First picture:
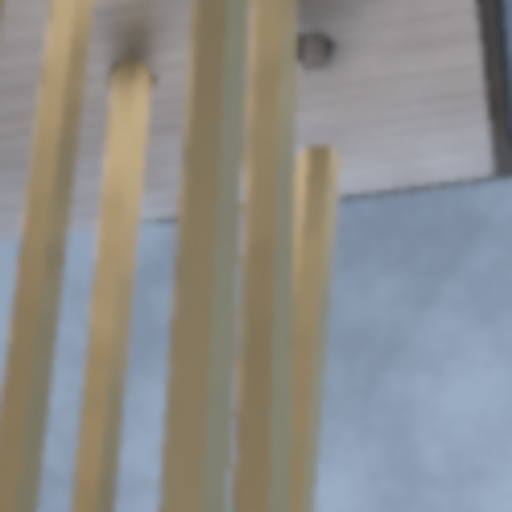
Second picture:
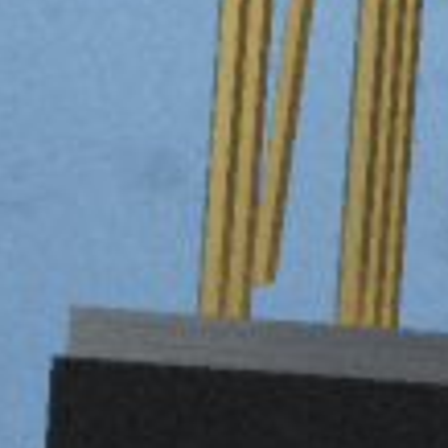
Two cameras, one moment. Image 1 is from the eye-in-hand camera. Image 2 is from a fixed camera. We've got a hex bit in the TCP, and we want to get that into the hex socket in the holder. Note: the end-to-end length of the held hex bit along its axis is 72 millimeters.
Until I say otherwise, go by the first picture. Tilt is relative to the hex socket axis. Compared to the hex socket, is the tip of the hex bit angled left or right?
Right.
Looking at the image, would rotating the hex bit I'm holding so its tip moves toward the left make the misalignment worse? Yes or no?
No
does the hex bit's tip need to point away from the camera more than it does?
yes
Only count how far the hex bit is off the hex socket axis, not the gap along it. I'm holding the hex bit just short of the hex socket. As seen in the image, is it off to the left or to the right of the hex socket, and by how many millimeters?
To the right, 1 mm
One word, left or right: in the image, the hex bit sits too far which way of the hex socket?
right
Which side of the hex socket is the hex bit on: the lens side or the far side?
the far side
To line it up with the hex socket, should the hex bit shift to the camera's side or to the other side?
the camera's side
